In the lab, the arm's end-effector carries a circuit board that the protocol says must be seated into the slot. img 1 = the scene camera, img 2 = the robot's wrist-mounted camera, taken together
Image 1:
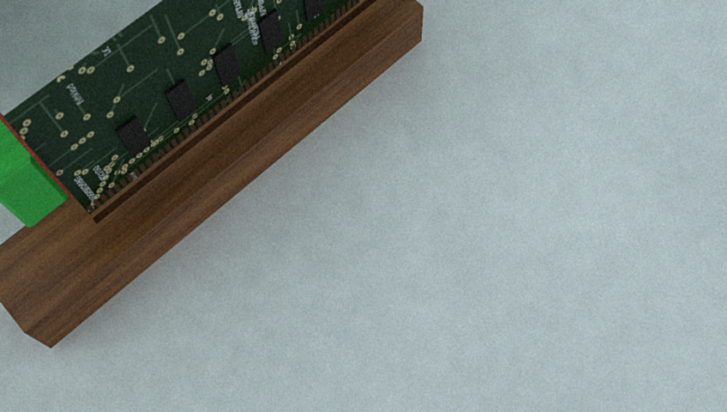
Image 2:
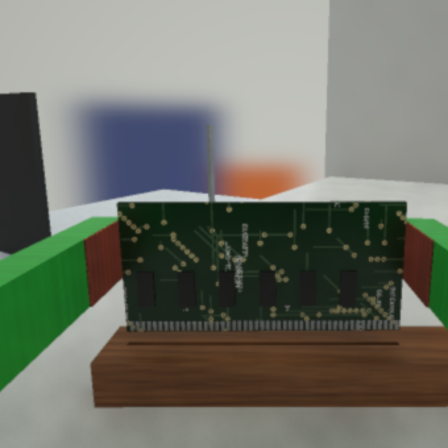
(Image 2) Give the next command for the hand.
It's lined up and straight, so guide it straight in.
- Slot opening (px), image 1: (241, 103)
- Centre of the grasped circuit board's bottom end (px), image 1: (239, 94)
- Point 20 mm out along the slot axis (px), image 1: (227, 61)
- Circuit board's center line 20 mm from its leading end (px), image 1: (224, 50)
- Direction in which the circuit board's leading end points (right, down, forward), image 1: [0.04, 0.39, 0.92]
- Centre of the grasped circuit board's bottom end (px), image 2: (263, 330)
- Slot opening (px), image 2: (263, 343)
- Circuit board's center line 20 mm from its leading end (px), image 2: (263, 277)
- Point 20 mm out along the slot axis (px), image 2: (263, 291)
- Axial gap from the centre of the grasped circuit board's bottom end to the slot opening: 5.1 mm
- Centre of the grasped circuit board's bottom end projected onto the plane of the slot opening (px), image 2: (263, 343)
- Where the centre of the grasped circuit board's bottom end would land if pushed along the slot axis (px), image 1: (242, 104)
